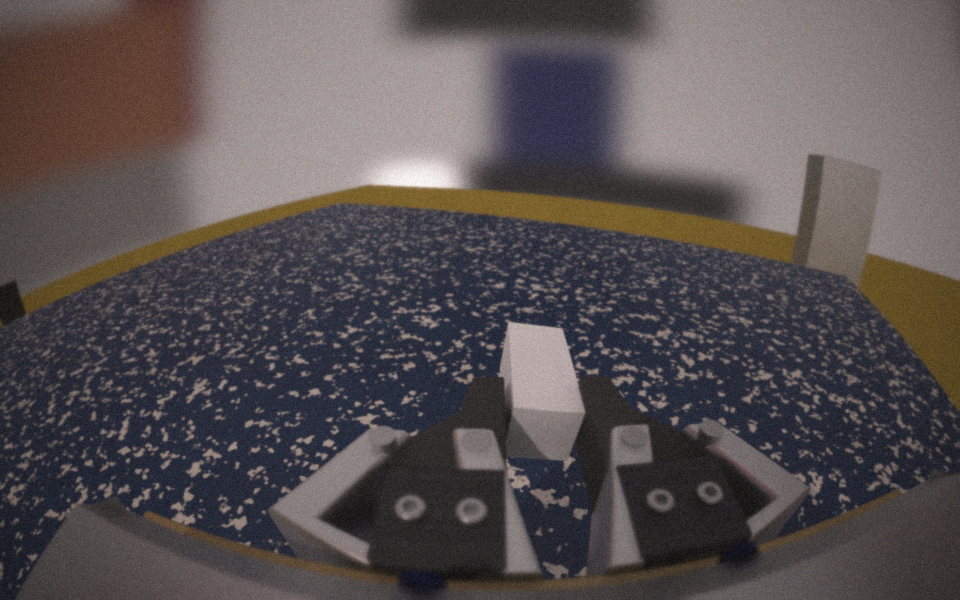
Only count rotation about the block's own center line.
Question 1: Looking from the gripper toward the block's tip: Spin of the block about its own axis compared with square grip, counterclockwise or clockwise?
clockwise

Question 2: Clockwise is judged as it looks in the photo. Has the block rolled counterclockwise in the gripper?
no

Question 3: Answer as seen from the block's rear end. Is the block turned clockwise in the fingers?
yes

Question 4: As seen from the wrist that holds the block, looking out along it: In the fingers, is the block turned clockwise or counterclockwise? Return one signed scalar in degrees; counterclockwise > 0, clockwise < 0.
-7.5
